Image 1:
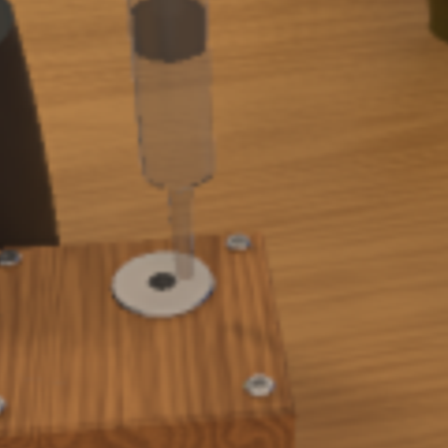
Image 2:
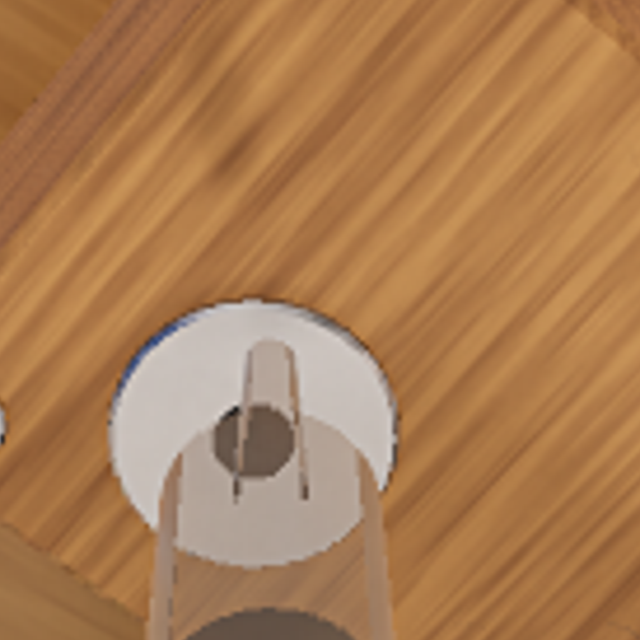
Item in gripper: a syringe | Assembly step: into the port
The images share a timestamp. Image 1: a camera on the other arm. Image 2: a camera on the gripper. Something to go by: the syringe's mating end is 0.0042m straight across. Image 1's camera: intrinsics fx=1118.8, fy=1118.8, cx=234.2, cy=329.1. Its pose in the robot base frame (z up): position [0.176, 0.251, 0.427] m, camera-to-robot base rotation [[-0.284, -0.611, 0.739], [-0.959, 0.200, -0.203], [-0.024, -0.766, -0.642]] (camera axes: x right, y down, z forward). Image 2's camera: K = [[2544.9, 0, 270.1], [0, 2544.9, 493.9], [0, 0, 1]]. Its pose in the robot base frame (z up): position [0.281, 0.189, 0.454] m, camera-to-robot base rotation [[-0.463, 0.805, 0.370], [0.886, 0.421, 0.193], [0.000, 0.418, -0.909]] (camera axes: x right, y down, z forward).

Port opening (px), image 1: (162, 281)
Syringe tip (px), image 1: (185, 274)
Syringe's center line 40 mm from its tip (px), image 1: (171, 71)
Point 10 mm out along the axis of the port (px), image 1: (158, 237)
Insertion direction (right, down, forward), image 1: [0.02, 0.77, 0.64]
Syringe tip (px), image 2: (270, 364)
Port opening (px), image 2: (253, 441)
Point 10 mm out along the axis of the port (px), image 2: (252, 504)
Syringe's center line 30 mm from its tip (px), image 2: (270, 577)
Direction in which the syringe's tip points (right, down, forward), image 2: [0.00, -0.42, 0.91]
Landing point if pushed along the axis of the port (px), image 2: (270, 327)
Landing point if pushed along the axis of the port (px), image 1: (187, 302)
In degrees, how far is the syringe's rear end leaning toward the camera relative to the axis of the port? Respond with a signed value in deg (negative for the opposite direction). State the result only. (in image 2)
0
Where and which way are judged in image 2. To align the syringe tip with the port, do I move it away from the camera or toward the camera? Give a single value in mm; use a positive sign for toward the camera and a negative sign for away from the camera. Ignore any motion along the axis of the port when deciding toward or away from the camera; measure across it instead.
-8.1
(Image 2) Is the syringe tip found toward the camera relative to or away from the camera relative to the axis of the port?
Toward
